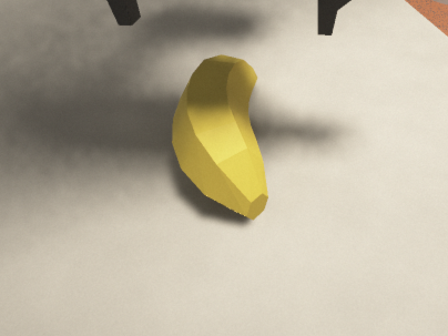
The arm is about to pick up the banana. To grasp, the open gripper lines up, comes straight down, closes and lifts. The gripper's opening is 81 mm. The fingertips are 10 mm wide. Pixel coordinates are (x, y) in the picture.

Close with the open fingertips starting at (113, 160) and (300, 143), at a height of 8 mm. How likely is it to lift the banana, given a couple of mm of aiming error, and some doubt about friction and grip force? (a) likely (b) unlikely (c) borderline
a
